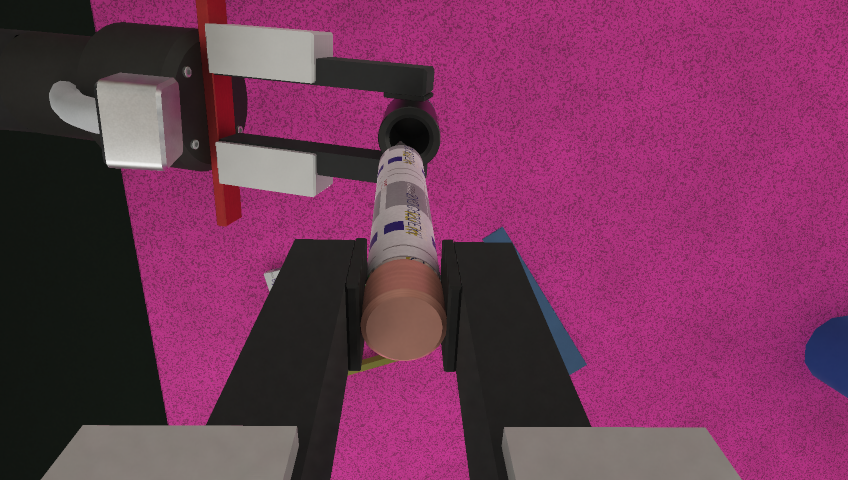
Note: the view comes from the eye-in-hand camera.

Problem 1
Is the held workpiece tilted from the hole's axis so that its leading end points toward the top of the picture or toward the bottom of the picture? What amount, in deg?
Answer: 2 degrees up
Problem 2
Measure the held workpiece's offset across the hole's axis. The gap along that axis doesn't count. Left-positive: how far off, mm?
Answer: 3 mm
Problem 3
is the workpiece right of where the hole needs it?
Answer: no
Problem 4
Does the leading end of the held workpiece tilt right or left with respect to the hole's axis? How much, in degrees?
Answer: 2 degrees left
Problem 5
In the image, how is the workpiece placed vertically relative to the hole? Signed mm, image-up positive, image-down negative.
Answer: +1 mm
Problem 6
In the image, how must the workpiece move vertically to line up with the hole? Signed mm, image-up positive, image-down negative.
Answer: -1 mm
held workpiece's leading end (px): x=400, y=143
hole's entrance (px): x=409, y=138
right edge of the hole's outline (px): x=429, y=138
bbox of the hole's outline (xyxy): [389, 118, 429, 158]
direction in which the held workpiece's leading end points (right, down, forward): [-0.05, -0.42, 0.90]
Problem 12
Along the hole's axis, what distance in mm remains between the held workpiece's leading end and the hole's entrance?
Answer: Hard to tell from nearly end-on: about 0 to 16 mm. A look from the side would help.
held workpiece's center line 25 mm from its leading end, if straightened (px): x=398, y=158
